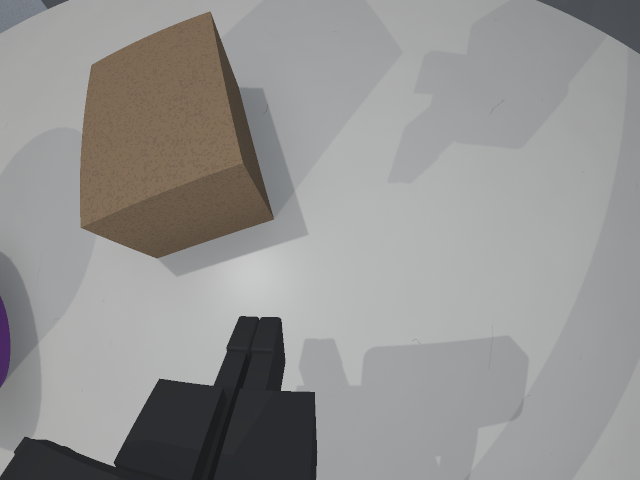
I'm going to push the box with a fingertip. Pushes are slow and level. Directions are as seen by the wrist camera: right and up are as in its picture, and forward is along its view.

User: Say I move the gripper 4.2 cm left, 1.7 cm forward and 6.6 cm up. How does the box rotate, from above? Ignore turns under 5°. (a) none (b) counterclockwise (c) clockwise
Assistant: a
